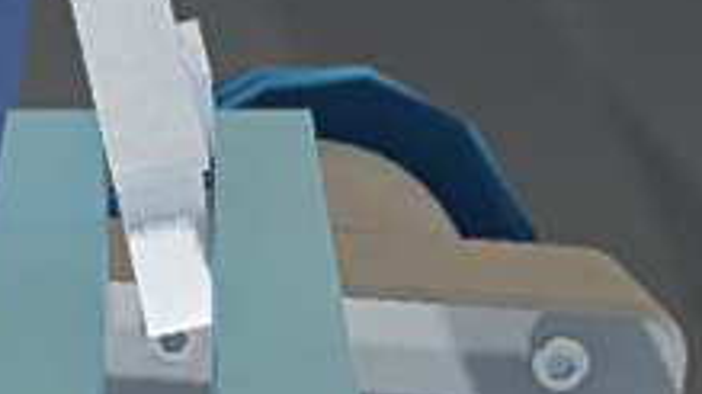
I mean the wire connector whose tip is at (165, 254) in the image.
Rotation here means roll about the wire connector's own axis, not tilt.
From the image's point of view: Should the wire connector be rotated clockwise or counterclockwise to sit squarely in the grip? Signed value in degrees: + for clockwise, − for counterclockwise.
13
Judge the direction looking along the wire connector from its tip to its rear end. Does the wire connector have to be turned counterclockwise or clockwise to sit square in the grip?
Counterclockwise
